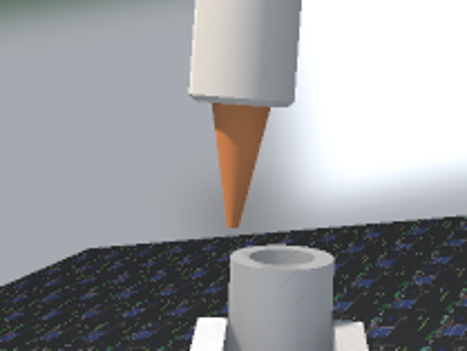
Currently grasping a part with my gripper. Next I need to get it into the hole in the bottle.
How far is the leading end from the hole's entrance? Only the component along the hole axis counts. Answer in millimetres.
3 mm
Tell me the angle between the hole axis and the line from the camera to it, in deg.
76
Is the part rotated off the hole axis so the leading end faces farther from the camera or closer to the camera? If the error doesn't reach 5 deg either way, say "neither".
neither
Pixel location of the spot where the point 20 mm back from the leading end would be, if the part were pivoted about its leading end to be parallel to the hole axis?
[235, 103]
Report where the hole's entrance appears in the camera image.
[282, 256]
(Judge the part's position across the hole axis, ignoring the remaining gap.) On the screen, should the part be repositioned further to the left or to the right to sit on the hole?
It should be repositioned further to the right.
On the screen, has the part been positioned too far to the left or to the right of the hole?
It has been positioned too far to the left.
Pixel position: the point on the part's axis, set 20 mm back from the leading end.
[241, 103]
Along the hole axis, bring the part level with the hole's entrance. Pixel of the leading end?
[231, 246]
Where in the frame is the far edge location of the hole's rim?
[281, 249]
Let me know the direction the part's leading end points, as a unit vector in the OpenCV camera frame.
[-0.07, 1.00, 0.02]
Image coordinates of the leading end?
[232, 227]
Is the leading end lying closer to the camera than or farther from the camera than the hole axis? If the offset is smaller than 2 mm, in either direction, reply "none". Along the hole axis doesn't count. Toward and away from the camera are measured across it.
Farther
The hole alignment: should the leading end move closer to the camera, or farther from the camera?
Closer
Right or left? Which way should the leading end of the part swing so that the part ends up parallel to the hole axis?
Right
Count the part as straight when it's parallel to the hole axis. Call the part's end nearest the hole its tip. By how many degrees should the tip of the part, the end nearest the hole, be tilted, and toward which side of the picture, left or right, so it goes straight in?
3° to the right
